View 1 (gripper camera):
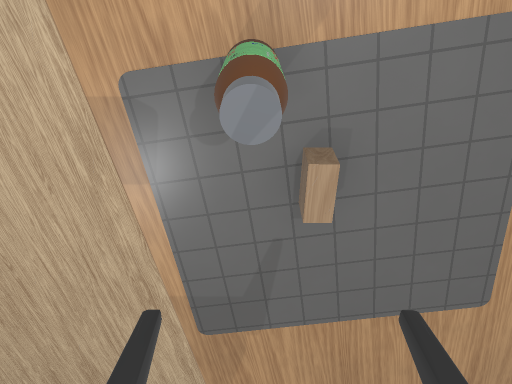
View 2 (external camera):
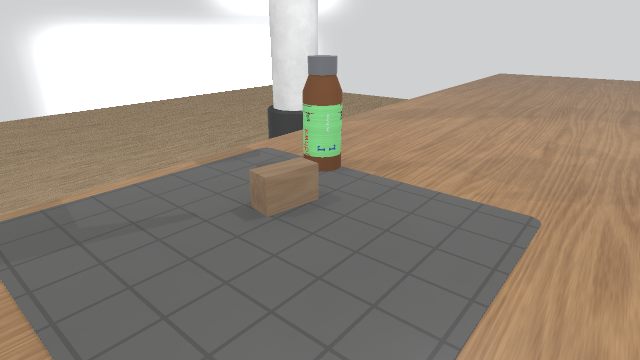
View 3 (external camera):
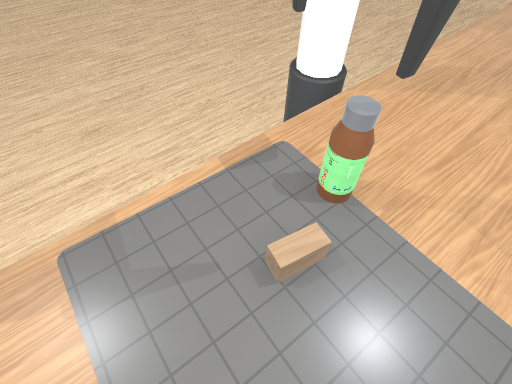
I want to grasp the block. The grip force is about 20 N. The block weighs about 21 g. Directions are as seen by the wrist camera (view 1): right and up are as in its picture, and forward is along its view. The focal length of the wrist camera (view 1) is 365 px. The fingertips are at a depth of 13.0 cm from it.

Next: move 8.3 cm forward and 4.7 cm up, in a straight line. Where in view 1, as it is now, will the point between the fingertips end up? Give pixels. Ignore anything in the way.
(270, 187)

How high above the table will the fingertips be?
8.0 cm

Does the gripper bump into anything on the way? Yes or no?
No

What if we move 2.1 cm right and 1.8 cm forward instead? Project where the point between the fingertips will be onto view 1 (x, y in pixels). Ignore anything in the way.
(330, 300)

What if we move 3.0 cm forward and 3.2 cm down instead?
(276, 365)
